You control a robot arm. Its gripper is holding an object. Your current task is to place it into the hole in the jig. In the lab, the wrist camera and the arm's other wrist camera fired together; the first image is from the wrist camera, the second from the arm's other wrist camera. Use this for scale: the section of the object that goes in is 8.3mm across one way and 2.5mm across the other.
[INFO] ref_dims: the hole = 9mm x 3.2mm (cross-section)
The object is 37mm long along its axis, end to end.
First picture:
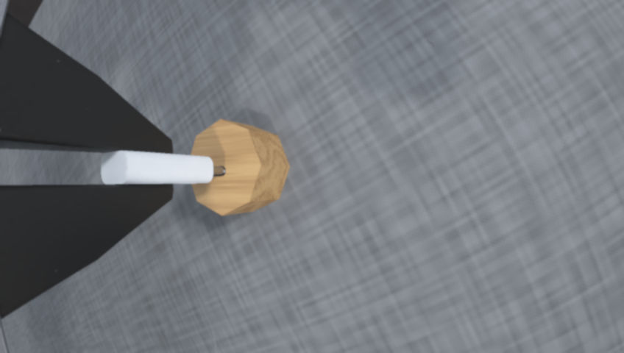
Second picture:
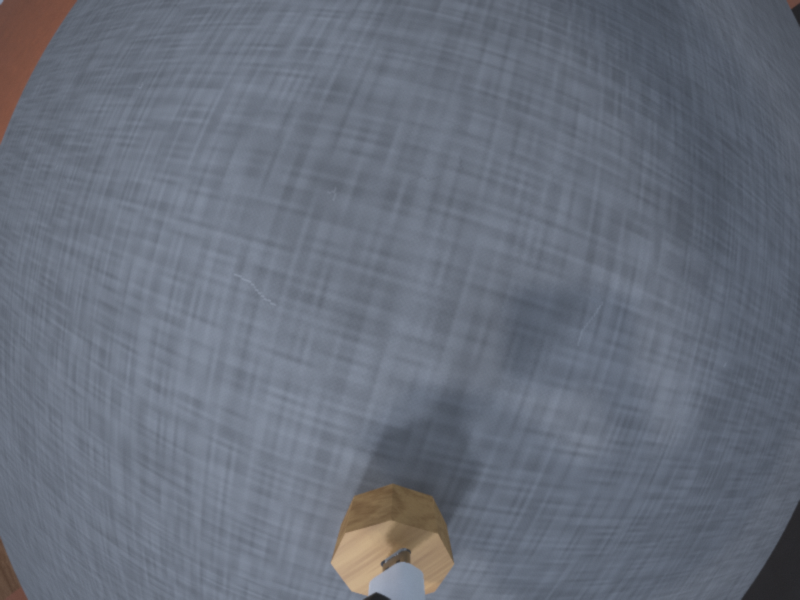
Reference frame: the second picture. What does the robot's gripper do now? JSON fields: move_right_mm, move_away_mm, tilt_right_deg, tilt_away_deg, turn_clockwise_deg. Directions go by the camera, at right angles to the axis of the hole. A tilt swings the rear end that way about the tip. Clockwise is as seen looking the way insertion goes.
{"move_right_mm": -0.2, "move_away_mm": -0.1, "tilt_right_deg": 0, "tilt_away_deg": 0, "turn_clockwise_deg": 0}
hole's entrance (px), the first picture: [214, 171]
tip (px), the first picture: [214, 170]
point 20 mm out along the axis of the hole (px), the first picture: [167, 170]
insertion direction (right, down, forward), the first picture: [0.43, 0.00, 0.90]
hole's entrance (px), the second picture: [395, 558]
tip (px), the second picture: [396, 559]
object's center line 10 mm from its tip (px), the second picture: [396, 587]
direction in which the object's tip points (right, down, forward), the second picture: [0.00, 0.00, 1.00]
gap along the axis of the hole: 0.2 mm
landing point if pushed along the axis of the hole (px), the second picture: [396, 559]
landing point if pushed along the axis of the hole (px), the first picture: [214, 170]
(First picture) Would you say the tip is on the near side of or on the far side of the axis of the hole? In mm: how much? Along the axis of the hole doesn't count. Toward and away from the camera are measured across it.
0.1 mm to the far side
